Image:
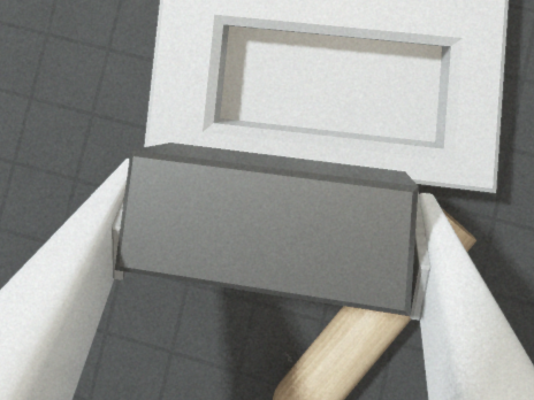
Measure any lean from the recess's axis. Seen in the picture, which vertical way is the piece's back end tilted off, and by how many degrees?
Up, 5°
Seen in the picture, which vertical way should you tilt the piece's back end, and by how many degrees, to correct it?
Down, 5°
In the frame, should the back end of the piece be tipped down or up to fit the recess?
down
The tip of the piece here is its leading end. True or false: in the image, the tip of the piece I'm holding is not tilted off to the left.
True
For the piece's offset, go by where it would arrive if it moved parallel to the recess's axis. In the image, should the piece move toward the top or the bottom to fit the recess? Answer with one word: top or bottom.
top
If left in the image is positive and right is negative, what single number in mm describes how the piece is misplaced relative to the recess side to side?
+10.7 mm
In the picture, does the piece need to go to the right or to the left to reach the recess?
It needs to go to the right.
